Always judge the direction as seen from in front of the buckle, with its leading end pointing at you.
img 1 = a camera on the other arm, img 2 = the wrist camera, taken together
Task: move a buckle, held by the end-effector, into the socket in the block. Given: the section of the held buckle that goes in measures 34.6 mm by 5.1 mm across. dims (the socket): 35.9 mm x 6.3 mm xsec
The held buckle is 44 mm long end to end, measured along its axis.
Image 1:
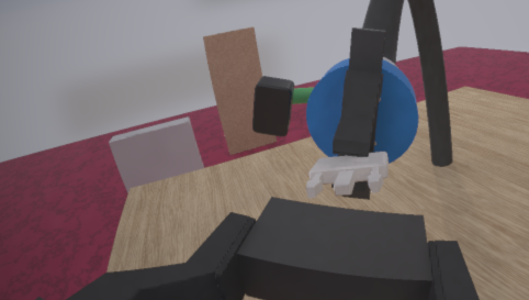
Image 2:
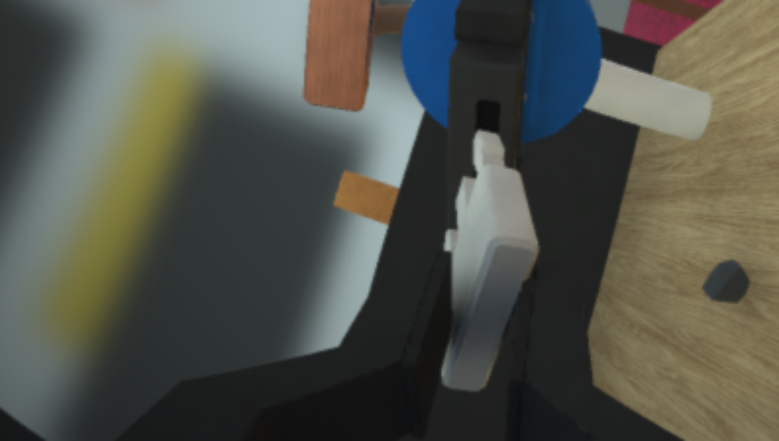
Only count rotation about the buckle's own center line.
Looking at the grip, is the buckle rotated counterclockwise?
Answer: yes
